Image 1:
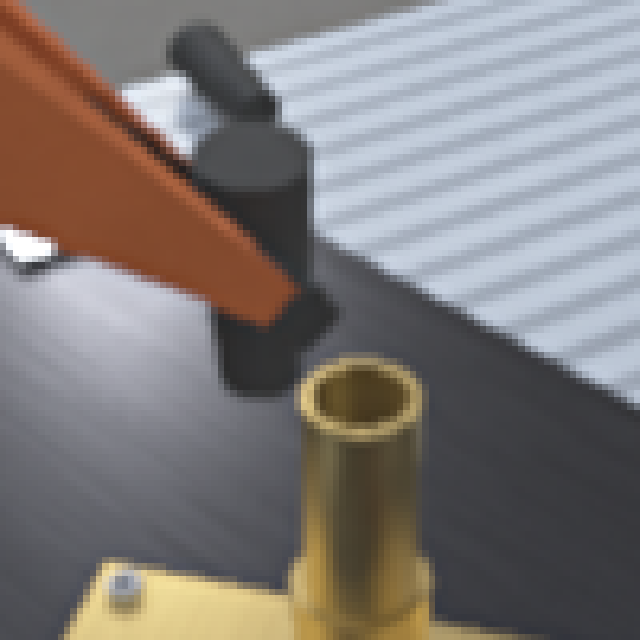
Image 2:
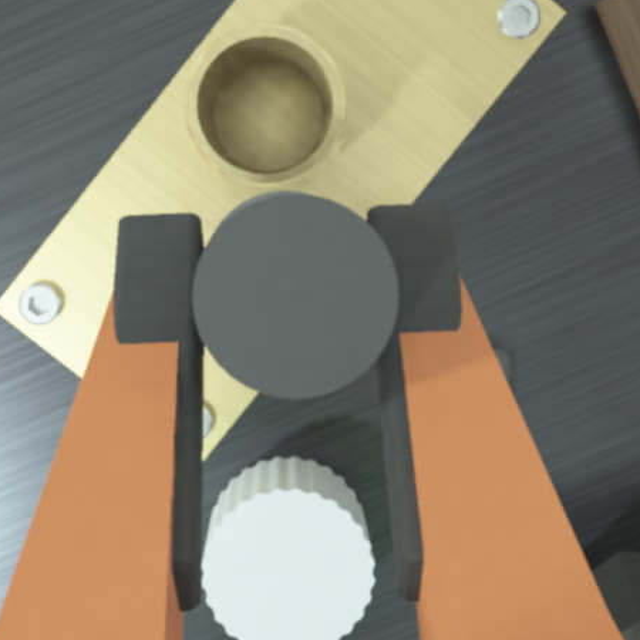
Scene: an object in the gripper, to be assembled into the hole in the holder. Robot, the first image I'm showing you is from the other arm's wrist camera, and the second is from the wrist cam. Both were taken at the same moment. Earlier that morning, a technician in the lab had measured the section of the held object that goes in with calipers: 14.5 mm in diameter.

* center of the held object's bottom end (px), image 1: [260, 373]
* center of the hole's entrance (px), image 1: [361, 396]
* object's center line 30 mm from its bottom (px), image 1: [253, 192]
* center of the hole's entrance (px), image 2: [264, 105]
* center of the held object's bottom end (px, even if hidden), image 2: [277, 254]
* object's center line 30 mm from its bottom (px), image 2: [292, 288]
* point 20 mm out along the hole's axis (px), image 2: [262, 97]
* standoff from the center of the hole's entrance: 10.0 mm
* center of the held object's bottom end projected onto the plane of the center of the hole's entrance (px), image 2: [277, 248]
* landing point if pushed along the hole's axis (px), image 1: [263, 429]
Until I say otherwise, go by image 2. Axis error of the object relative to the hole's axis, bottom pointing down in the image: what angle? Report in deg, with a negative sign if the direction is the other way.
-1
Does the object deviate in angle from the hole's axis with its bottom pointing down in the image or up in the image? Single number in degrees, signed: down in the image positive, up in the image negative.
-1
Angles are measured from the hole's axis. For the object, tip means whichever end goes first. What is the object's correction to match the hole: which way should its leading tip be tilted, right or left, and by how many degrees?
Right, 2 degrees
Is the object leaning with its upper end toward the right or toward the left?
Its upper end is leaning toward the right.
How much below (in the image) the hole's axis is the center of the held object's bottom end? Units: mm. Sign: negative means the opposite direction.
15.5
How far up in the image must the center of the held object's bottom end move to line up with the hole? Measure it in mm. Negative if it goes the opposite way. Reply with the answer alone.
15.5
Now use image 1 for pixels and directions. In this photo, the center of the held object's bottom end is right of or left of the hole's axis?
left
